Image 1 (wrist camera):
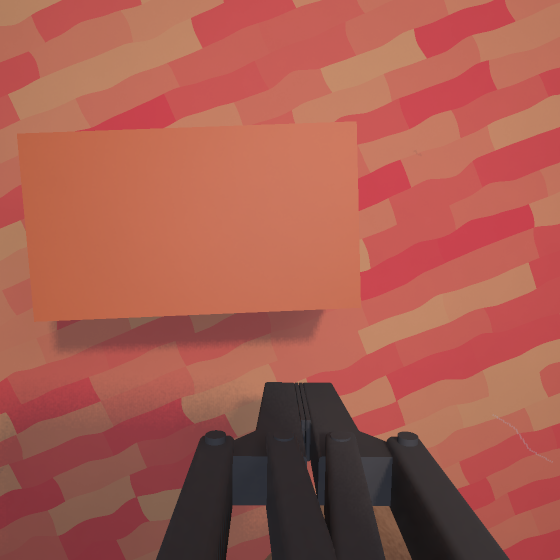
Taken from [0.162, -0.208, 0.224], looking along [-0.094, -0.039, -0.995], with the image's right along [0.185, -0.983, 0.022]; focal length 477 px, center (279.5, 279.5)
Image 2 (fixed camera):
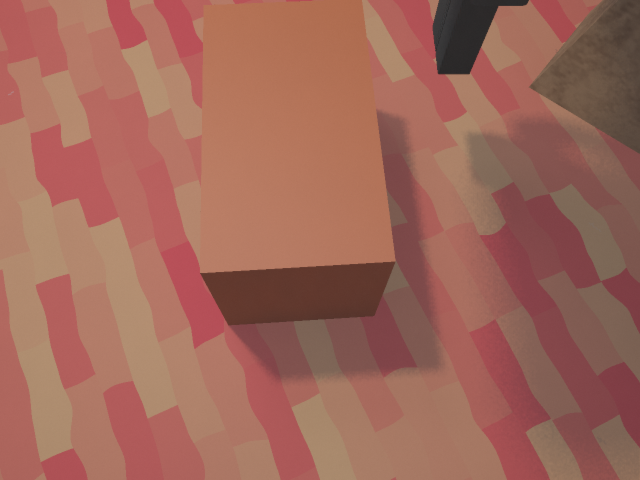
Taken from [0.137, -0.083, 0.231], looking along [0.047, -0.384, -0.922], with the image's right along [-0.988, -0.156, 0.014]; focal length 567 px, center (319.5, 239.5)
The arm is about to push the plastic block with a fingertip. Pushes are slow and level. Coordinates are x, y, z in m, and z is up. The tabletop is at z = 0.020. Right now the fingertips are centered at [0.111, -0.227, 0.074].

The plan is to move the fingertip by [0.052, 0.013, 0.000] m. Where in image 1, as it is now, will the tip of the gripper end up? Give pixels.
[287, 233]

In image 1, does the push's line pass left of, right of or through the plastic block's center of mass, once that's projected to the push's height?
Right of it

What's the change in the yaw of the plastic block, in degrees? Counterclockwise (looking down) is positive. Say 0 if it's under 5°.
23

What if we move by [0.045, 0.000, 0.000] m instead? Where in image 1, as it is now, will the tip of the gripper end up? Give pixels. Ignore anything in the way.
[325, 260]
